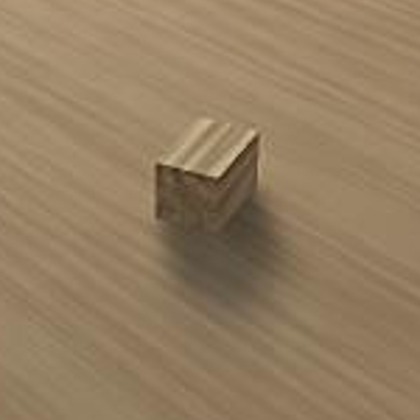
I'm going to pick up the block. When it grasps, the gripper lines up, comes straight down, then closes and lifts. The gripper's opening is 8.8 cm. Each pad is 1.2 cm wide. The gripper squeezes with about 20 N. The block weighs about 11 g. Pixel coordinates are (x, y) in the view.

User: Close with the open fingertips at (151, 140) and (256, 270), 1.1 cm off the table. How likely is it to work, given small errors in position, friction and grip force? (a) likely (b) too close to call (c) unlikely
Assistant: b
